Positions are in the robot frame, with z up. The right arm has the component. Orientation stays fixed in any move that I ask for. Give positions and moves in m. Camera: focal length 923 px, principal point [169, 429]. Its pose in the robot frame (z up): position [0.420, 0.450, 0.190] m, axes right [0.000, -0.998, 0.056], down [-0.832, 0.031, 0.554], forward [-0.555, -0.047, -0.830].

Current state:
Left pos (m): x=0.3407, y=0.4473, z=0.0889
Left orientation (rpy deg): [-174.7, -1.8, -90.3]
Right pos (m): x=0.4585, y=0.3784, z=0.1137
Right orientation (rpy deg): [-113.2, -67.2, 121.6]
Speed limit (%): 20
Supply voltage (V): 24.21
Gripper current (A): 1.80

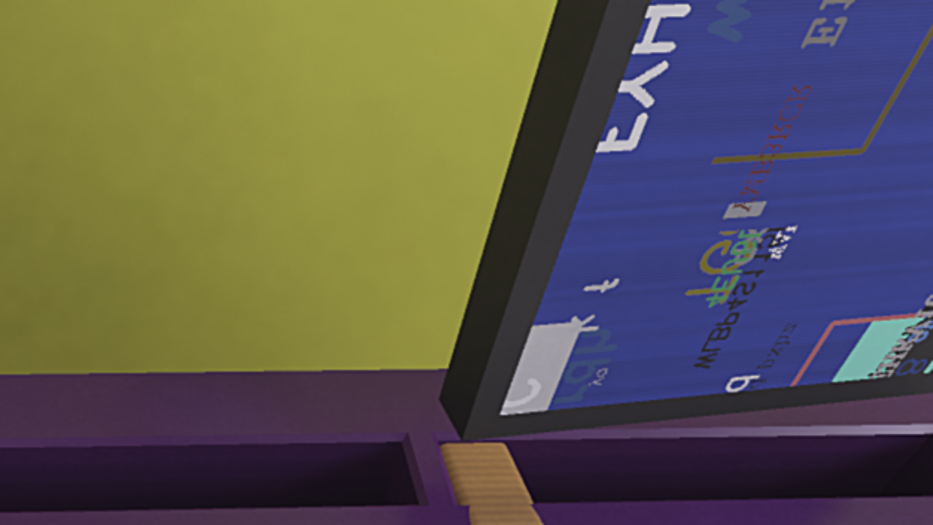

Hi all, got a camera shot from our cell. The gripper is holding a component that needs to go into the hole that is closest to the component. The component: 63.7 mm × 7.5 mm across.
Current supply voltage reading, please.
24.21 V

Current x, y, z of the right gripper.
x=0.4585, y=0.3784, z=0.1137

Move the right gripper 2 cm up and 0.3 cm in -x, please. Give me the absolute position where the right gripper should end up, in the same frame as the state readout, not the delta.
x=0.4555, y=0.3784, z=0.1337

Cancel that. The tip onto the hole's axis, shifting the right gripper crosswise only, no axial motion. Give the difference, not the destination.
x=-0.0009, y=-0.0037, z=0.0041
